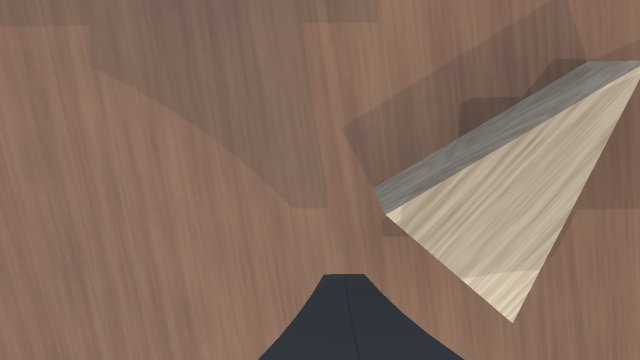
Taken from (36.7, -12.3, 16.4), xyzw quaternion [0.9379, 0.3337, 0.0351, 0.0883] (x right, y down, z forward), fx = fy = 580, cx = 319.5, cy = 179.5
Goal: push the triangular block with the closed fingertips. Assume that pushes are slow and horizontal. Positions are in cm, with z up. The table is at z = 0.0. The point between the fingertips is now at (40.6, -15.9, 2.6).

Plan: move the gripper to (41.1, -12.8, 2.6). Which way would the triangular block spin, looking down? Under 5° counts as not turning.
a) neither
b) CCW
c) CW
c

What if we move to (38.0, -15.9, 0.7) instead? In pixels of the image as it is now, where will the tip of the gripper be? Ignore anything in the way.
(267, 200)

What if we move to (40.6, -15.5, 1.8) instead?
(352, 259)

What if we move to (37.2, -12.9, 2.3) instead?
(313, 103)
